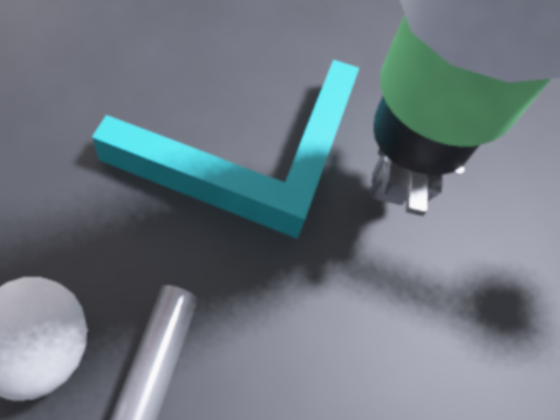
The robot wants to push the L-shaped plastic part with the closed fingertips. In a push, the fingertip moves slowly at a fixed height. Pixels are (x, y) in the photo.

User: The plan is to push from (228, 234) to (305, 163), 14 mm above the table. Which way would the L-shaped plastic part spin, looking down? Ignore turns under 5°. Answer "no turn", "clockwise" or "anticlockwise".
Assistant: anticlockwise
